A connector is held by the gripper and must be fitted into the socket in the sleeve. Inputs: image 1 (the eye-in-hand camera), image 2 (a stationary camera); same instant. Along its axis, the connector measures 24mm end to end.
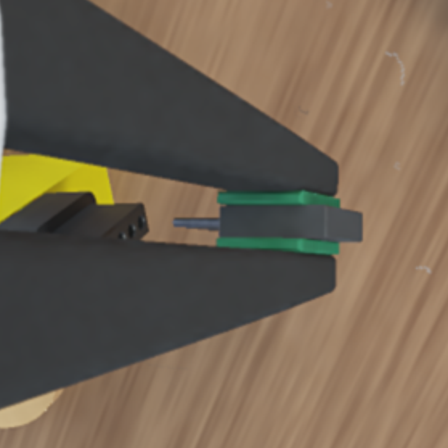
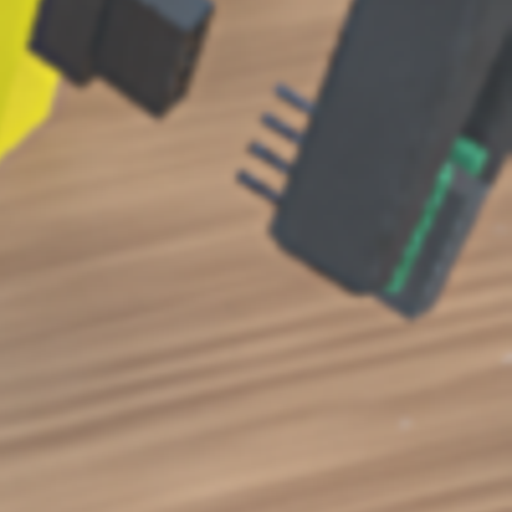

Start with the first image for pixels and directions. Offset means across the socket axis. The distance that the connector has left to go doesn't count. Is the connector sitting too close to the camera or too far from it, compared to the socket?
Too far
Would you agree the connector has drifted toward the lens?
No
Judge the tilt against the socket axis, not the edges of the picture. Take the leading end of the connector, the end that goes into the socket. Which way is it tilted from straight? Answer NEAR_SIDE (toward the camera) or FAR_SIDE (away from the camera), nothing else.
FAR_SIDE
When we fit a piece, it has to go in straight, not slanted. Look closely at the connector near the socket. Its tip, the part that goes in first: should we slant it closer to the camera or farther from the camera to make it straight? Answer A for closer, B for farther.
A
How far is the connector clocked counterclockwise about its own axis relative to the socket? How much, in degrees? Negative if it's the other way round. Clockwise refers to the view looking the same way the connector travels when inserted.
-24
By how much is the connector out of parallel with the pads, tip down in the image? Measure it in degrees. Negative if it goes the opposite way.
0
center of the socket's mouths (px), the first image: (127, 235)
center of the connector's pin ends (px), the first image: (192, 224)
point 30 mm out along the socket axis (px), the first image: (325, 229)
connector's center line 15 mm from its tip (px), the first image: (287, 224)
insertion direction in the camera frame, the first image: [-0.99, 0.02, 0.15]
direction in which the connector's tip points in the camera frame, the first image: [-0.97, -0.01, 0.24]
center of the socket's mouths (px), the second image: (188, 64)
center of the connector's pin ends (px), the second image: (257, 131)
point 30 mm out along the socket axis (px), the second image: (428, 238)
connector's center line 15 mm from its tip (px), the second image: (379, 209)
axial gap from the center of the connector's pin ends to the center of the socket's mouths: 9 mm
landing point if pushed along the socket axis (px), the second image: (185, 79)
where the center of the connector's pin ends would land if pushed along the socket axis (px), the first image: (134, 226)
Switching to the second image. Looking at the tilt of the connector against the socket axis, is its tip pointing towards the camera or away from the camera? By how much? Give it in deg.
4 degrees away
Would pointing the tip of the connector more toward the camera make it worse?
No
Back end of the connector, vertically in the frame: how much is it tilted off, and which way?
3°, up
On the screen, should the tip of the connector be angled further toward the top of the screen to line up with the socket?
Yes
